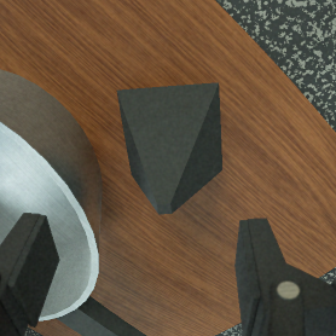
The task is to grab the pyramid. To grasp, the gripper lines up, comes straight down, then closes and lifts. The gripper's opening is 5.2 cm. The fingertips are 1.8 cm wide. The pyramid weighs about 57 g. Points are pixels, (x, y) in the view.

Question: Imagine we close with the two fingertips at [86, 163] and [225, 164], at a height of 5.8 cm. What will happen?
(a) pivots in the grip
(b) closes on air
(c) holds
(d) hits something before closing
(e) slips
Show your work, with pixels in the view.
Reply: Way in: clear.
Between the pads: nothing. They close 0.3 cm to the side of it.
Answer: b
